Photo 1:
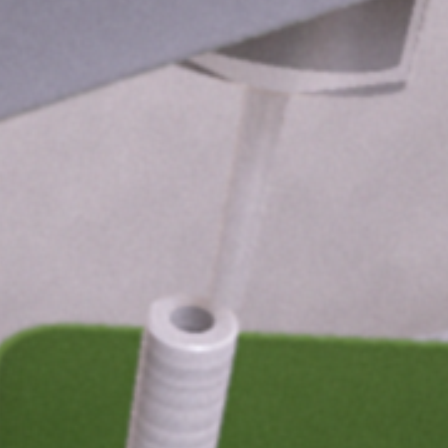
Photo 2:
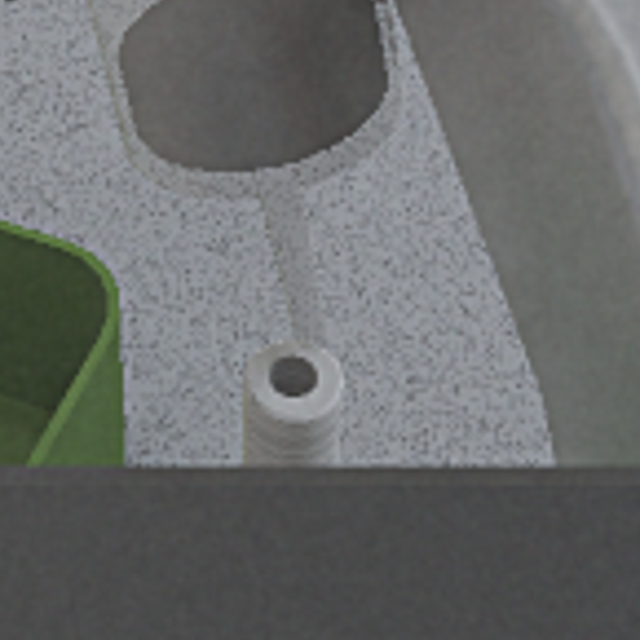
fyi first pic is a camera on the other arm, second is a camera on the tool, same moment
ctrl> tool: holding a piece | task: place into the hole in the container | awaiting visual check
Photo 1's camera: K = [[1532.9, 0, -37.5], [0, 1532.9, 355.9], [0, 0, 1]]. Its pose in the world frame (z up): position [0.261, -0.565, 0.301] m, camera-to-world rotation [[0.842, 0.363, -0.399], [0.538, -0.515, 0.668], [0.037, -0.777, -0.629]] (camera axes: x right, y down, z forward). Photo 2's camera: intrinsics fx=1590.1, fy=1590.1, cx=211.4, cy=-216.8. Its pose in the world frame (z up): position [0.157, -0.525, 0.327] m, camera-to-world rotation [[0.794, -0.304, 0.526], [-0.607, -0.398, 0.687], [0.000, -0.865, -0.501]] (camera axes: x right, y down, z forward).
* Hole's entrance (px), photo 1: (192, 319)
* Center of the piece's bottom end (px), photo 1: (223, 304)
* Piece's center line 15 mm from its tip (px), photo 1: (254, 151)
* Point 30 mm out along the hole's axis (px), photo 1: (239, 33)
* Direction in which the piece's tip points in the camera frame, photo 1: [-0.11, 0.90, 0.42]
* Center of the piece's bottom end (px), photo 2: (313, 337)
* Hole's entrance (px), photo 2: (293, 376)
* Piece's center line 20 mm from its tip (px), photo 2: (271, 147)
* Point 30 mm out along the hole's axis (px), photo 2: (303, 115)
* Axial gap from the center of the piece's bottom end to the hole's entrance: 2.6 mm
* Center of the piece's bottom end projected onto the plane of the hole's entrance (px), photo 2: (312, 357)
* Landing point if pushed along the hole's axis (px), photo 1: (219, 326)
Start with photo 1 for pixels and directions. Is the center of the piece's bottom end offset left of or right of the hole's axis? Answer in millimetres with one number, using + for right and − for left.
2.6
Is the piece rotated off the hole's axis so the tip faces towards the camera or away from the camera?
Towards
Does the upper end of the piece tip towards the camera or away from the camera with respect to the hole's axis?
Away
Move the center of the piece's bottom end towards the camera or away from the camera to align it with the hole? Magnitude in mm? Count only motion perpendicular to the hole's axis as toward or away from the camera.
0.4 mm away
